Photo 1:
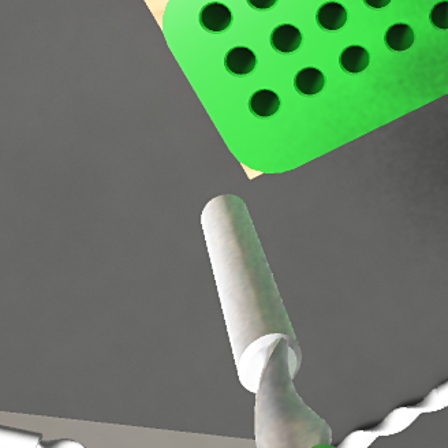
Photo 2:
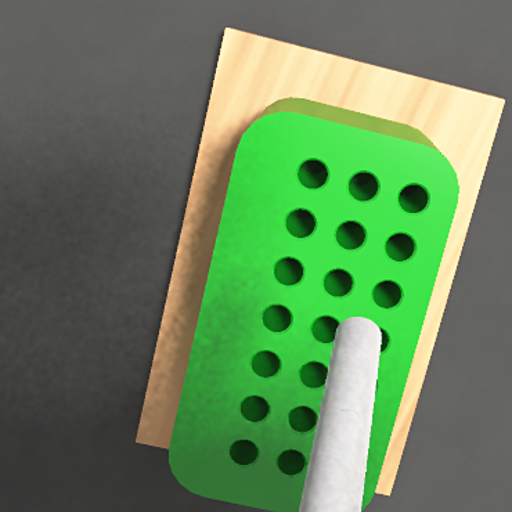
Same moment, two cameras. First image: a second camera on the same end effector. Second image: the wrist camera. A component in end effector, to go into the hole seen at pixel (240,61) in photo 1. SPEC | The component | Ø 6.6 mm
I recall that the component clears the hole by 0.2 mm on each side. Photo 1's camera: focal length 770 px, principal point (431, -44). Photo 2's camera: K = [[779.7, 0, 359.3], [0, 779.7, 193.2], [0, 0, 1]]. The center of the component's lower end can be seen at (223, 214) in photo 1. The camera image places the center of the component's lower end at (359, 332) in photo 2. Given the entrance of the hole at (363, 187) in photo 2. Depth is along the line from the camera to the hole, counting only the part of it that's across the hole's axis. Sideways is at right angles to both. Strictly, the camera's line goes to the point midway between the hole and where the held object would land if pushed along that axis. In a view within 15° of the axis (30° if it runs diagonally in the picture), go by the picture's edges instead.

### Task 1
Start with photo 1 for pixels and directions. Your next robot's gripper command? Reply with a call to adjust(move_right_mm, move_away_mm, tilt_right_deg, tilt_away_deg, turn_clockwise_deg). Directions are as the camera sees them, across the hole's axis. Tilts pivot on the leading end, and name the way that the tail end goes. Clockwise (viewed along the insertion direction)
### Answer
adjust(-6.4, 4.2, -14, 9, 0)
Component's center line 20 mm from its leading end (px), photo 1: (245, 283)
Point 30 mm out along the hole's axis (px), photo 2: (369, 216)
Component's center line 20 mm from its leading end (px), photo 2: (342, 432)
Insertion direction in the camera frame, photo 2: [-0.04, -0.20, 0.98]
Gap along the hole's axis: 73.5 mm
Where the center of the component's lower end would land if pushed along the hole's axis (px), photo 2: (348, 215)
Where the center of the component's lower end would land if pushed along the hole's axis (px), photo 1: (272, 54)
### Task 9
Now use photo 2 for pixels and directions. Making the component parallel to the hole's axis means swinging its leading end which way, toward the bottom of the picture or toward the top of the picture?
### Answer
Down
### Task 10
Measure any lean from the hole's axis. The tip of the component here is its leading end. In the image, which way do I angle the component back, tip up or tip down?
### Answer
Tip down
